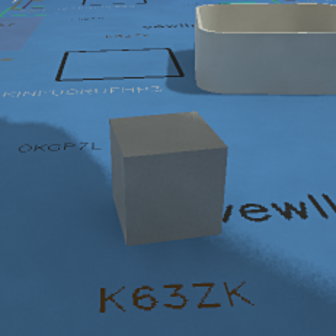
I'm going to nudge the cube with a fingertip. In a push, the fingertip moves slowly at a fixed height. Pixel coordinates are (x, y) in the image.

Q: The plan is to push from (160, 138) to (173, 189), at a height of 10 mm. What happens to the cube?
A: It slides, and turns clockwise by about 30° (seen from above).
